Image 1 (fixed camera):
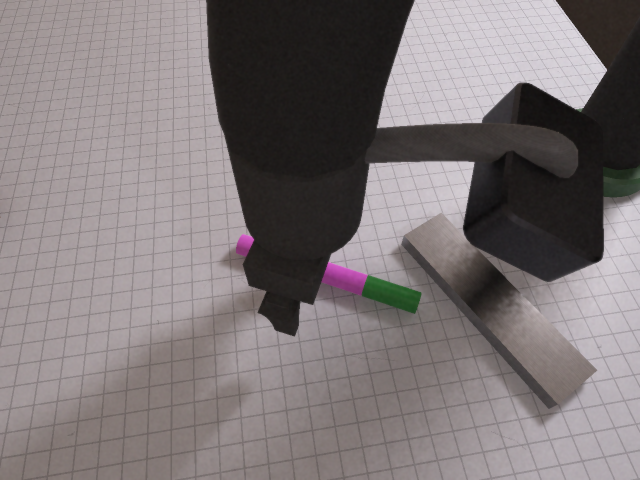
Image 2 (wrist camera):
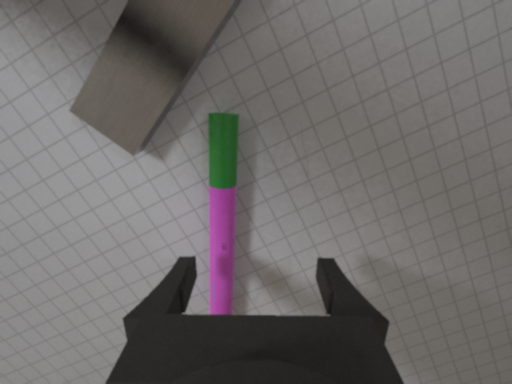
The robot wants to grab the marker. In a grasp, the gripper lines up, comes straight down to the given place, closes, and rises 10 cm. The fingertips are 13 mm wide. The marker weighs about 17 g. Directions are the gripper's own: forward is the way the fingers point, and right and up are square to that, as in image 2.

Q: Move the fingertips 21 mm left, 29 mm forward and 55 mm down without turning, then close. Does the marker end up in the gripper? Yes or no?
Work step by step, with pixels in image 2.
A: Open fingertips: (180, 306) and (271, 307)
Their height above the table: 6 mm
Way in: clear.
The fingers overlap it by 10 mm from their tips.
Width at the pads: 15 mm
Once gripped, the pads press on it head-on.
Weight: about 17 g
Center of mass: (222, 229), 63 mm horizontally from the middle of where it's gripped
The pads can hold that.
Answer: Yes
